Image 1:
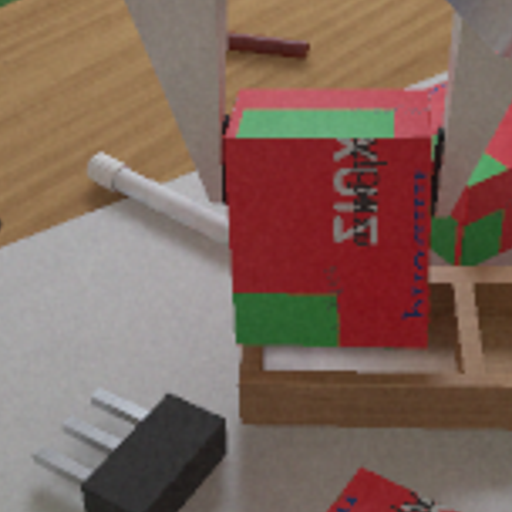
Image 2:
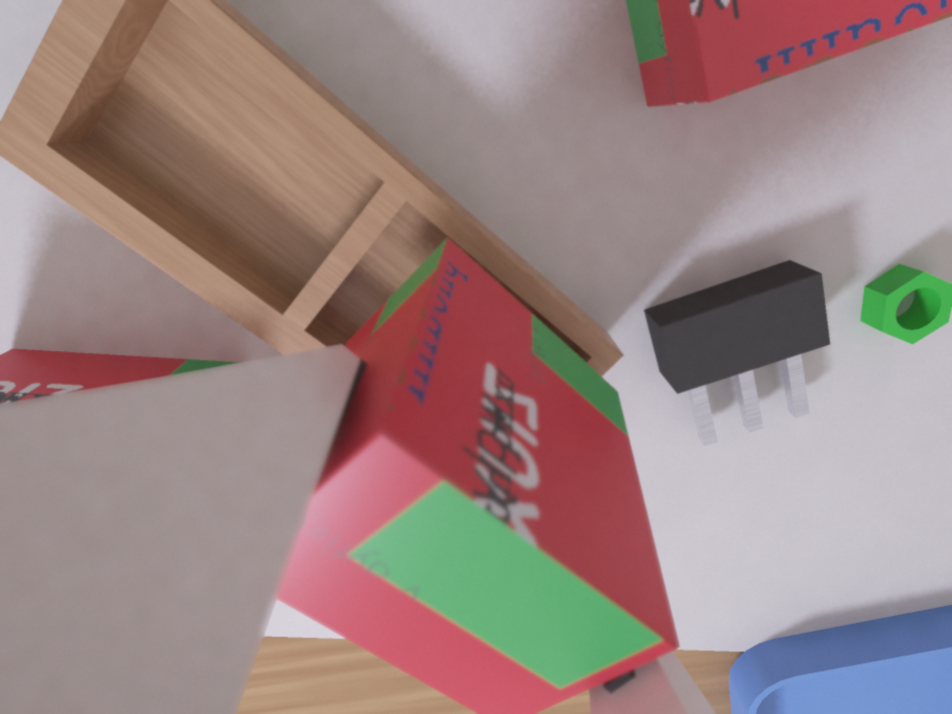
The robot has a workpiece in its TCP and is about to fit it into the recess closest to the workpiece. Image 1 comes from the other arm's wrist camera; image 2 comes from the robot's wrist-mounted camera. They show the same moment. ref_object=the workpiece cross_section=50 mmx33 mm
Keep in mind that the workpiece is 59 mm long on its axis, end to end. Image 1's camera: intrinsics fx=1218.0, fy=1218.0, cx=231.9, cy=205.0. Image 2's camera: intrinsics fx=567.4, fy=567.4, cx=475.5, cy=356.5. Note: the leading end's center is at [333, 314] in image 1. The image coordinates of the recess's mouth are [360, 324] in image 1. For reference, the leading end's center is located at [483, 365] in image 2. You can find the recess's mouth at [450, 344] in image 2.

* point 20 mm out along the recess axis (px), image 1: [361, 268]
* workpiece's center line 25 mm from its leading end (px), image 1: [332, 233]
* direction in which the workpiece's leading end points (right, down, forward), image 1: [0.05, 0.90, 0.44]
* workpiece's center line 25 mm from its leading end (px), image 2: [474, 439]
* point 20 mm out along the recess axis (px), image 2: [448, 381]
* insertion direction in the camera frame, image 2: [-0.03, -0.38, 0.92]
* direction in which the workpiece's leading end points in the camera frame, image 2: [0.07, -0.52, 0.85]
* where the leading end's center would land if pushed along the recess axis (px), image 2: [482, 355]
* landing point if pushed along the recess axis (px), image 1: [333, 330]
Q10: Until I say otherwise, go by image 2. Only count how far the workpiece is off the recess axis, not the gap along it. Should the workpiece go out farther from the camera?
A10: No
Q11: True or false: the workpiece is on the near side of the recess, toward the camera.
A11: False
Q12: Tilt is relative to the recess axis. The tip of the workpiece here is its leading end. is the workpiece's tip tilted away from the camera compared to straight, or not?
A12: no
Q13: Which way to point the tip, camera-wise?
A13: Away from the camera.
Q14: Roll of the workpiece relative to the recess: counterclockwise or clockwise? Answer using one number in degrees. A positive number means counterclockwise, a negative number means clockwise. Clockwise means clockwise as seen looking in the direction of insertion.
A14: -2.5
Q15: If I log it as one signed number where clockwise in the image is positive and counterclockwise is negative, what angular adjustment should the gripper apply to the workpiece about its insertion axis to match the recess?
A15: -2.5°
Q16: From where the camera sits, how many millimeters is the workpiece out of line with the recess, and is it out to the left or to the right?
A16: 7.1 mm, to the right
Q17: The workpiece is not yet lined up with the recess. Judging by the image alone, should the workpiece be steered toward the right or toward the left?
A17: Toward the left
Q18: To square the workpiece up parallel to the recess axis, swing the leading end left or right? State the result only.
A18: left
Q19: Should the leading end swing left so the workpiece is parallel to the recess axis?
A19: yes
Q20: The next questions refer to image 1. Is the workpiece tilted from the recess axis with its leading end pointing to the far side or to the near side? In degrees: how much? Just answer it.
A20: 10.5° to the near side
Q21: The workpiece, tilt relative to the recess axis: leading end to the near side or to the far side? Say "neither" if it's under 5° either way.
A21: near side
